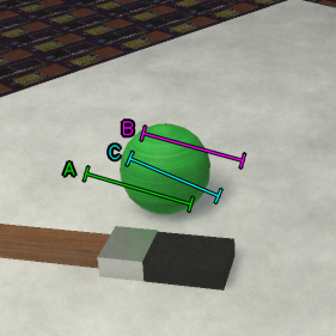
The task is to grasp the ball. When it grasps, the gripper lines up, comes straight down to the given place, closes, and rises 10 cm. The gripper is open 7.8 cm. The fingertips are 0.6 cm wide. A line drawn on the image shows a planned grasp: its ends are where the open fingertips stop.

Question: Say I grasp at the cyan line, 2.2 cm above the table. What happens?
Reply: It's held firmly, and lifts cleanly.
